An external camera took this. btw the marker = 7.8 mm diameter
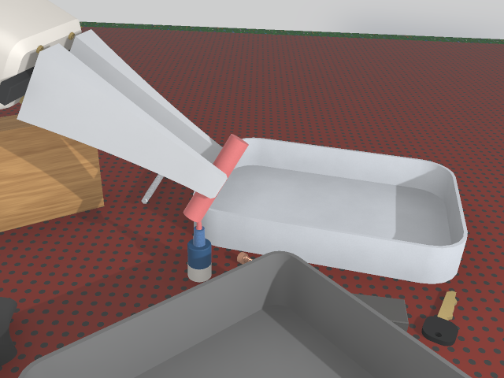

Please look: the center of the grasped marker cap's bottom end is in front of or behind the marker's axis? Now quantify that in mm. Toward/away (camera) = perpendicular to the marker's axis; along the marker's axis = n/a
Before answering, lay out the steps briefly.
Lower end at [191, 217], marker at [198, 218]
Gap along the axis ≈ 3.4 mm
Pushed straight on, it lands at [191, 221]
Its miss has a component of 3.5 px toward the viewer
Scale that way ≈ 0.84 px/mm
Offset = 3.5 / 0.84 = 4.2 mm
So: In front, 4.2 mm
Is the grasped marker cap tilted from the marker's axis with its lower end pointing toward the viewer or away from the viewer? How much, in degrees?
Toward, 12 degrees
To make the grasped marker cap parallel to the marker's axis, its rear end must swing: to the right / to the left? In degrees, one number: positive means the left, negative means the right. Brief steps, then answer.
Lower end at [191, 217]
50 mm back along its center line: [233, 150]
If it were straight, that would be at [190, 144]
The difference has a component of 43.7 px to the right
At about 1.68 px/mm, that's 43.7 / 1.68 = 26.0 mm
Its rear end leans asin(26.0 / 50) = 31° that way, so its lower end points to the left
So: 31
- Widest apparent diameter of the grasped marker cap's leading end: 20 px
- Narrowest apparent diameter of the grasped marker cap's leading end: 6 px
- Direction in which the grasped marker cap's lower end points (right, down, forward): [-0.53, 0.83, 0.19]
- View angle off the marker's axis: 58 degrees
